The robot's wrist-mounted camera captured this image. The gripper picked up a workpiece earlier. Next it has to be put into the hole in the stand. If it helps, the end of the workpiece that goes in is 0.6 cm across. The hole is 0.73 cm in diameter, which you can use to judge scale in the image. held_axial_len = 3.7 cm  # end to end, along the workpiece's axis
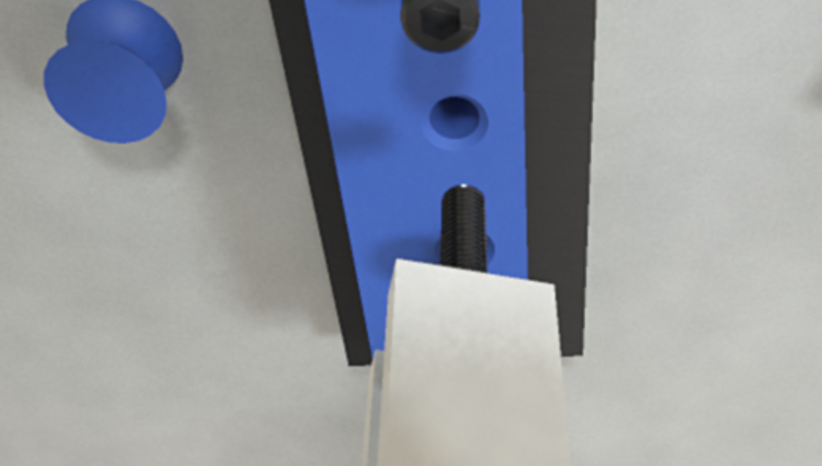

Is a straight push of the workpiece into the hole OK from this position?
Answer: Not yet. Shift the workpiece 1.2 mm to the left. Then push it straight in.
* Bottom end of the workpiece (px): (463, 201)
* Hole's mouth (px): (454, 123)
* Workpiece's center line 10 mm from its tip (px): (463, 251)
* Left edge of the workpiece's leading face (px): (441, 201)
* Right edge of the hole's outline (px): (479, 123)
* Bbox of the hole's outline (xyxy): [429, 101, 479, 144]
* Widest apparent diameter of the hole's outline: 51 px
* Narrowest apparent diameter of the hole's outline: 43 px
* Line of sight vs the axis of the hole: 34.4°
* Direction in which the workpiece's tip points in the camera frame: [-0.02, -0.74, 0.68]

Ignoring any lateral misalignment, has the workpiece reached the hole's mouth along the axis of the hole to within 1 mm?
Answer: No
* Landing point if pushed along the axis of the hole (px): (462, 124)
